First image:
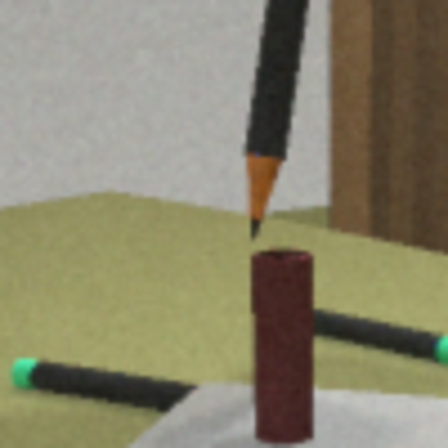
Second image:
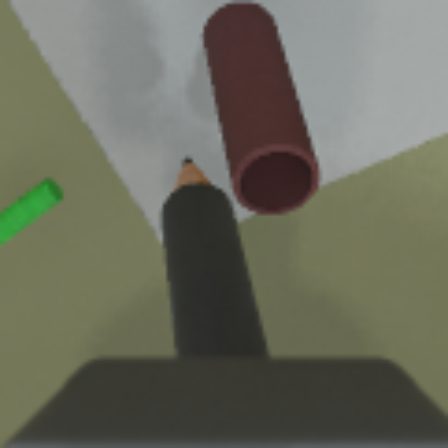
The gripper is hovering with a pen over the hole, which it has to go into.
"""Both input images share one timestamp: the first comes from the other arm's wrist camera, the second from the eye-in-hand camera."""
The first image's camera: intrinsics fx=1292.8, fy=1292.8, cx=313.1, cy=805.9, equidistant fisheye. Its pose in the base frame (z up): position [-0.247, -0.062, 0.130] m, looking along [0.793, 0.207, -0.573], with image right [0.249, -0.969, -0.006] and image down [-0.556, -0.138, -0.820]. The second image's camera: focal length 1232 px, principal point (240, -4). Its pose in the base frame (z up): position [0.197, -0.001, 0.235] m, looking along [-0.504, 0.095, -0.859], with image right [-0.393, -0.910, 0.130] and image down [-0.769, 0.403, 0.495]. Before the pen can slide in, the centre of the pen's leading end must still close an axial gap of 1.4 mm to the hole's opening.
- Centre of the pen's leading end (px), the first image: (253, 239)
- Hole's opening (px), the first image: (281, 254)
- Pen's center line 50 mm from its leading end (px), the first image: (279, 54)
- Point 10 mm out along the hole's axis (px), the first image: (281, 215)
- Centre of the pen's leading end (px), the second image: (187, 160)
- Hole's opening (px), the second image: (276, 181)
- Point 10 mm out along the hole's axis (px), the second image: (286, 219)
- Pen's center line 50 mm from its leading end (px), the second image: (214, 311)
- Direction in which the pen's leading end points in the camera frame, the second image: [-0.11, -0.26, 0.96]
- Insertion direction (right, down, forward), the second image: [-0.13, -0.50, 0.86]
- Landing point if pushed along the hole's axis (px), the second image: (186, 155)
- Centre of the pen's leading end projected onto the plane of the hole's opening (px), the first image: (253, 244)
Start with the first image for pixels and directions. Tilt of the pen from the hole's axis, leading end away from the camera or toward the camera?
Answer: Toward
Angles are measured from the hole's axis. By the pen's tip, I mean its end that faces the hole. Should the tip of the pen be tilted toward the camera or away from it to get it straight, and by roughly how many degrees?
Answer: Away from the camera, 12°
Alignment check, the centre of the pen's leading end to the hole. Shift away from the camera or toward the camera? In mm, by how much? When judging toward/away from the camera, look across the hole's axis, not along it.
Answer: Toward, 15.3 mm
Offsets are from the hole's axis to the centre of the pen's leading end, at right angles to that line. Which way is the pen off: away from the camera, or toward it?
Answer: away
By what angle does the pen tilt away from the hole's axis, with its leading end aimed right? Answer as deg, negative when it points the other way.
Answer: -9
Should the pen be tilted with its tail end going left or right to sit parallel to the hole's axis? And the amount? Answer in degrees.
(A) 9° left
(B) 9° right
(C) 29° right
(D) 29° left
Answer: A
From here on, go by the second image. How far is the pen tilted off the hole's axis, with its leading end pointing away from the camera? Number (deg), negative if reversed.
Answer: 15
